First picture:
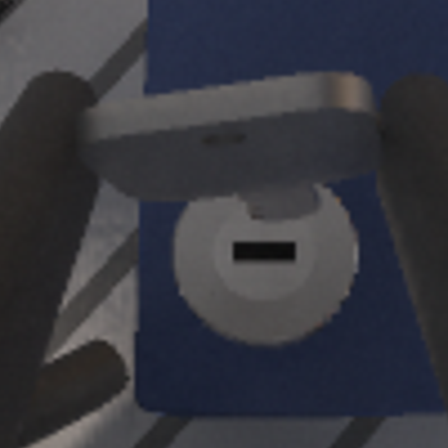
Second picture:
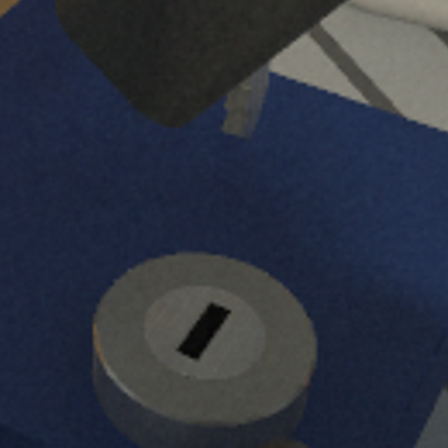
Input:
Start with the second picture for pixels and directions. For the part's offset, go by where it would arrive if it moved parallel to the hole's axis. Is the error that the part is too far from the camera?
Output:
Yes
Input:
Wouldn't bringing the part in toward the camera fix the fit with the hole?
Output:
Yes
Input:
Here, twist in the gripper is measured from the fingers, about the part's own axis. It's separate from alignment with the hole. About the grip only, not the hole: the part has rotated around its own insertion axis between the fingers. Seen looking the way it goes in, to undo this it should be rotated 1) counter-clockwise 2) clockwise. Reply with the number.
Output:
2
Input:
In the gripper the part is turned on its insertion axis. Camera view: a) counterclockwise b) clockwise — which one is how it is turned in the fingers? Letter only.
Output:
a
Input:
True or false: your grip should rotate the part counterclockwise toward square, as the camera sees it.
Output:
False
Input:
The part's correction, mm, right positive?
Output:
-1.3 mm
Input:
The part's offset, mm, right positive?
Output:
1.3 mm
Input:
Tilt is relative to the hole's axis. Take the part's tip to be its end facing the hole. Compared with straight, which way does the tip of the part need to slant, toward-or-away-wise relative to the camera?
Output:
Toward the camera
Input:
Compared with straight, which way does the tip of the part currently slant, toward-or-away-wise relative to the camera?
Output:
Away from the camera
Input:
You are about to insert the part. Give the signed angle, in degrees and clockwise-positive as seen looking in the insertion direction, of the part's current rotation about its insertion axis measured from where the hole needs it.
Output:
-6°
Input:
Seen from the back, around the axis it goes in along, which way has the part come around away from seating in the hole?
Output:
Counterclockwise
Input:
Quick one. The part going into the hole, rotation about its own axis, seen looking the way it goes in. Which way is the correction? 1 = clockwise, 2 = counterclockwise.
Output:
1
